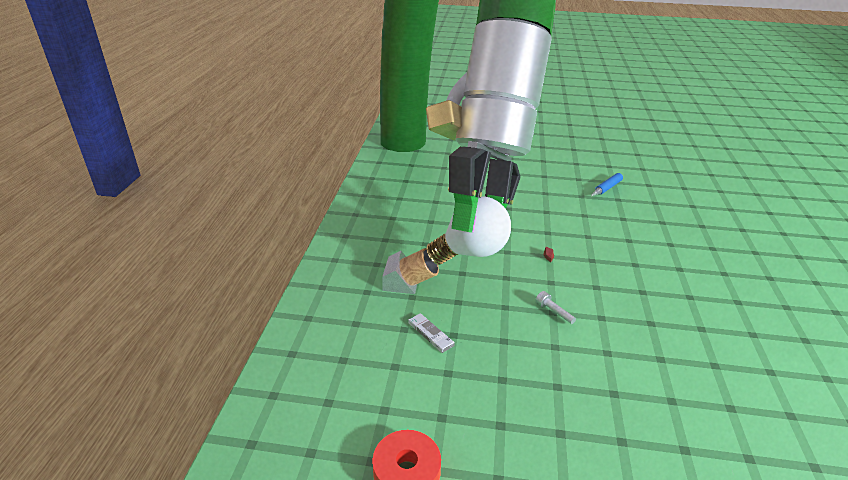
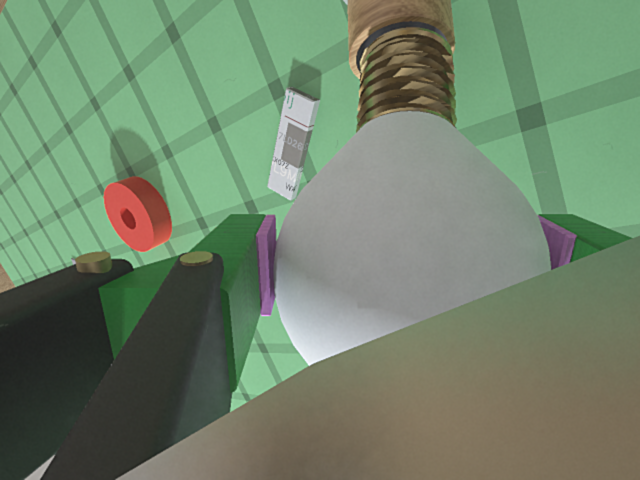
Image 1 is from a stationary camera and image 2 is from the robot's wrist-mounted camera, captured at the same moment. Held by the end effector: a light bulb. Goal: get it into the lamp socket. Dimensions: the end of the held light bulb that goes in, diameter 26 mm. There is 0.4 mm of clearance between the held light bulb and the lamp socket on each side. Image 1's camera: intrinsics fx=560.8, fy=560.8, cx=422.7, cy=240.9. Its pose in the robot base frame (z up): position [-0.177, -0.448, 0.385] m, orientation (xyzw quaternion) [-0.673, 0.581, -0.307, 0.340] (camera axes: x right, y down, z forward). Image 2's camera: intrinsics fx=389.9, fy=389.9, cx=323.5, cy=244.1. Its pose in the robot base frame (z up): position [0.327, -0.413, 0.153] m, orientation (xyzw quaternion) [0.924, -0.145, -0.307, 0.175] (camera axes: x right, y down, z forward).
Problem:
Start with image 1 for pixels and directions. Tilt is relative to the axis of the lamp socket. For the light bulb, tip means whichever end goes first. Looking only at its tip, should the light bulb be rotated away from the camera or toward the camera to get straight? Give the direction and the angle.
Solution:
Toward the camera, 4°

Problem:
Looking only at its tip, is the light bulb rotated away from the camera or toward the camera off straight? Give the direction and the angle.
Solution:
Away from the camera, 4°

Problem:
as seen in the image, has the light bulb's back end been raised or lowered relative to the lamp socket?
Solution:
it's been raised.

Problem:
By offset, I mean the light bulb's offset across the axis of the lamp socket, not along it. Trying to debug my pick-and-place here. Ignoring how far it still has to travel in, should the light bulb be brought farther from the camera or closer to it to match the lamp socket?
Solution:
Closer

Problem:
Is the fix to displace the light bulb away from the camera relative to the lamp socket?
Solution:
No

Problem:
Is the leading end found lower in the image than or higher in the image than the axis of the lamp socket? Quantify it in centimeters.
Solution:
Higher, 0.54 cm

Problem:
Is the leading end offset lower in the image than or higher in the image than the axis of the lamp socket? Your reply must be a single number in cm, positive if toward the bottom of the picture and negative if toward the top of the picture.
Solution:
-0.54
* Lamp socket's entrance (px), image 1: (430, 261)
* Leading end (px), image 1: (434, 254)
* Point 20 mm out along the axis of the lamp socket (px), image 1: (446, 254)
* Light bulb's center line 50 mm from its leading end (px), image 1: (472, 231)
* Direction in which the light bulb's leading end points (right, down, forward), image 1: [-0.75, 0.46, 0.48]
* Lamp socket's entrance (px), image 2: (400, 57)
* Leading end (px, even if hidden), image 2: (406, 63)
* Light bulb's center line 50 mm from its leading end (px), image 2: (403, 230)
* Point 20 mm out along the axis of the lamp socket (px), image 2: (404, 117)
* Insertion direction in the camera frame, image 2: [-0.01, -0.97, 0.24]
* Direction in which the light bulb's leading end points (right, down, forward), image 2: [0.08, -0.95, 0.31]
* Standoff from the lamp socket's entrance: 0.65 cm
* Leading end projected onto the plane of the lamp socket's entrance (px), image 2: (404, 43)
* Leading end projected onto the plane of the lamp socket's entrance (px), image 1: (428, 256)

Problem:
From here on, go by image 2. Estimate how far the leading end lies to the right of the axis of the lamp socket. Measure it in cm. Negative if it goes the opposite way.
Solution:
0.14
